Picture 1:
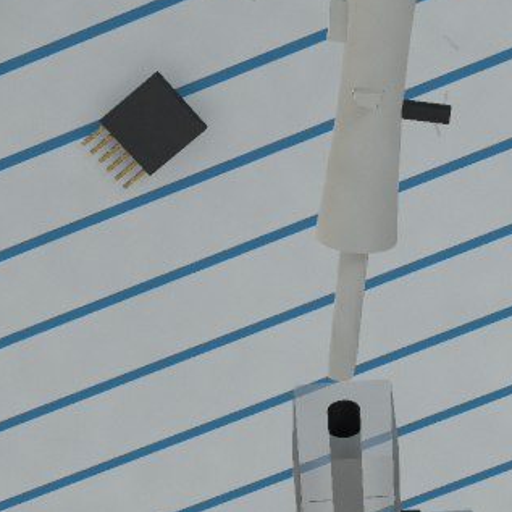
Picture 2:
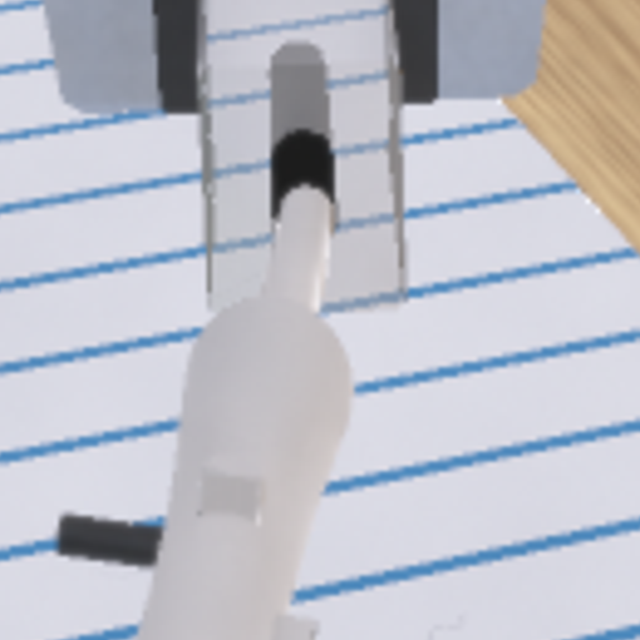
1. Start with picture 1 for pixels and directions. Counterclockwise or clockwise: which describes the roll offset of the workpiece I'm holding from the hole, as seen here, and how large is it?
Clockwise, 7.5°.
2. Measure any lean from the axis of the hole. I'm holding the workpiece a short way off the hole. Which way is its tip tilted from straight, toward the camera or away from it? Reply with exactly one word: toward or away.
toward
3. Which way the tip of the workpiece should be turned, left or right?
It should be turned to the right.
